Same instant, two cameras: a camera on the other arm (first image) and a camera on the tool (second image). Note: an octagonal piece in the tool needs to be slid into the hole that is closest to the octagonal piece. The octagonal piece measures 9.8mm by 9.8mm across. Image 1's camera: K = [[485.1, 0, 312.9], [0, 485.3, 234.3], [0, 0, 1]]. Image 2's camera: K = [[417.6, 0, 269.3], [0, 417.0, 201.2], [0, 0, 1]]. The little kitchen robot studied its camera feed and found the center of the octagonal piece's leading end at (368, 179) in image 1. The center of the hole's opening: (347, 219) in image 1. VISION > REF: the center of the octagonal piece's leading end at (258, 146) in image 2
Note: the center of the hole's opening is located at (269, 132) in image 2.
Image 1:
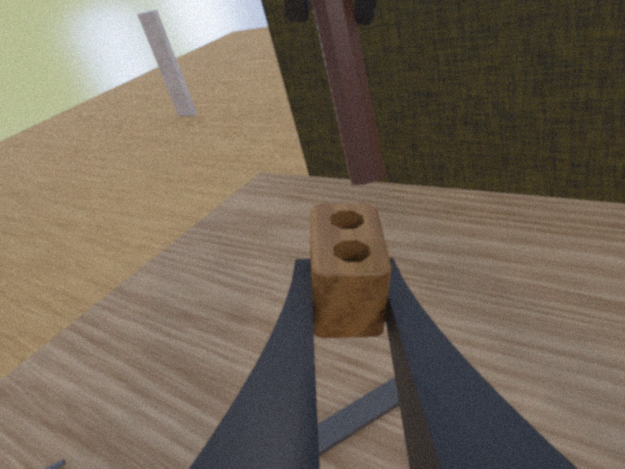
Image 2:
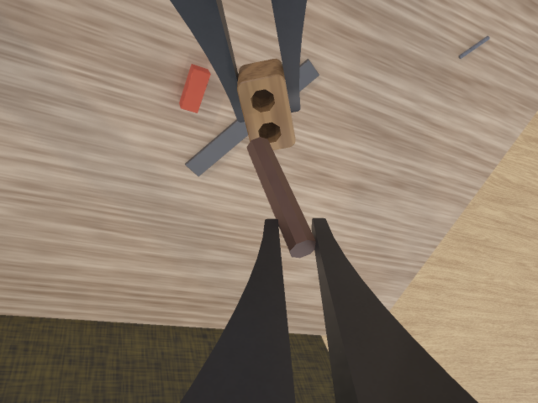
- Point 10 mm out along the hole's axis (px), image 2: (270, 142)
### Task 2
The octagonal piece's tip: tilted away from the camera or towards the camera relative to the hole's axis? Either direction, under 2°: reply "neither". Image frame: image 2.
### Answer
Towards
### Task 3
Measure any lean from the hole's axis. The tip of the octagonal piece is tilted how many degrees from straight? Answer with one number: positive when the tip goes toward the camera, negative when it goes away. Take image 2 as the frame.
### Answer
+14.7°
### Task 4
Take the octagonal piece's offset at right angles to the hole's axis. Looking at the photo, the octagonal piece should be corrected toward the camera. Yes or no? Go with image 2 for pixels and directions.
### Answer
No
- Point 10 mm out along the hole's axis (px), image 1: (348, 191)
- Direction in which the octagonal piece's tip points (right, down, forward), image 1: [0.23, 0.92, 0.31]
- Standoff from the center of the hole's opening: 14.8 mm
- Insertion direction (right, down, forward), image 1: [0.00, 0.82, 0.58]
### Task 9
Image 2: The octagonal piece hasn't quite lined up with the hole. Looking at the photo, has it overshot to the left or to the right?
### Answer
It has overshot to the left.
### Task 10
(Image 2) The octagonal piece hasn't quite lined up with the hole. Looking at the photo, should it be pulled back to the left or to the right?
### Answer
It should be pulled back to the right.
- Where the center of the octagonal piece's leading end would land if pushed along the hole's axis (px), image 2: (257, 131)
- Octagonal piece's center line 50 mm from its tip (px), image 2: (297, 236)
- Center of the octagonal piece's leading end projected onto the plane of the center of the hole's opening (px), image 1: (364, 222)
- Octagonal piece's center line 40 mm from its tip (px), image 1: (337, 32)
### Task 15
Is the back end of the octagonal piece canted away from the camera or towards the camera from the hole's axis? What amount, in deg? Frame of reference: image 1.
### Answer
Away, 15.2°
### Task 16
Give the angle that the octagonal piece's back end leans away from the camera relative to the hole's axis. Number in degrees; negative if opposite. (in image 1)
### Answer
15.2
